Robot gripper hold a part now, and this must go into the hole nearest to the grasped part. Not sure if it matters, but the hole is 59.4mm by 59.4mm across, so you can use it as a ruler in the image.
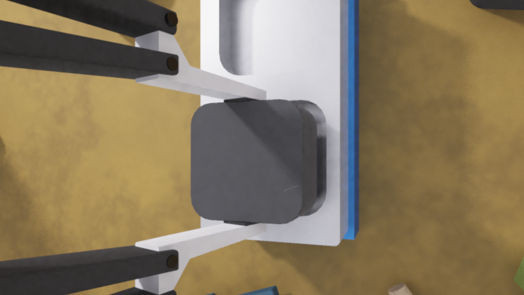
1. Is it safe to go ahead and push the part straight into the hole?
Yes. It's lined up and straight, so push it straight in.

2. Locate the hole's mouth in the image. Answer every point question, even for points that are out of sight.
(270, 158)

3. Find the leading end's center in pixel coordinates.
(265, 160)

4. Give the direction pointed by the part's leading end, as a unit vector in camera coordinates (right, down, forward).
[0.32, 0.00, 0.95]

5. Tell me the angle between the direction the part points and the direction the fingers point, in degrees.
16

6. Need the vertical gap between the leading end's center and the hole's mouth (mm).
3

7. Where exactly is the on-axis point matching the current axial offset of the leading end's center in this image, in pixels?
(268, 158)

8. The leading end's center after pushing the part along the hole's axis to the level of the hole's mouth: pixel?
(267, 160)

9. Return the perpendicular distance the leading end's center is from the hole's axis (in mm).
2
